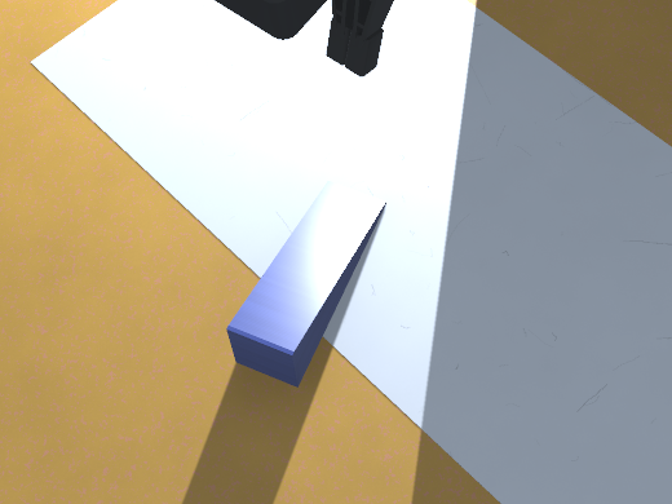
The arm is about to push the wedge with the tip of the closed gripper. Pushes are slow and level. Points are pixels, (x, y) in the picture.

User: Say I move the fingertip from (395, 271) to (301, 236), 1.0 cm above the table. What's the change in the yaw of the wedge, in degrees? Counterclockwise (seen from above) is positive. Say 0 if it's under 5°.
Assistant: 39
